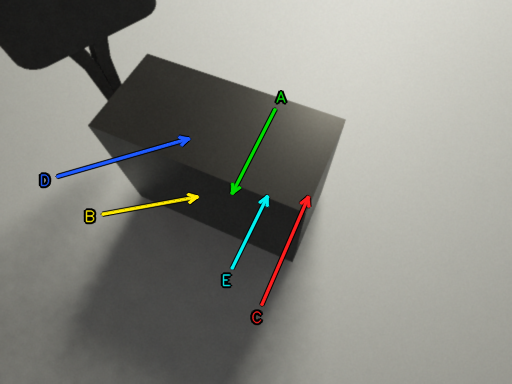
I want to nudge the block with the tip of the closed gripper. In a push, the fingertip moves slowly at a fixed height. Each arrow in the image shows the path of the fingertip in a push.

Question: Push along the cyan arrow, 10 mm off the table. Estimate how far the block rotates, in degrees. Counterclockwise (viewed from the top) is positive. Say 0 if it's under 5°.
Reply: 38

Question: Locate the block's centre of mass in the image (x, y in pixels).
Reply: (224, 164)
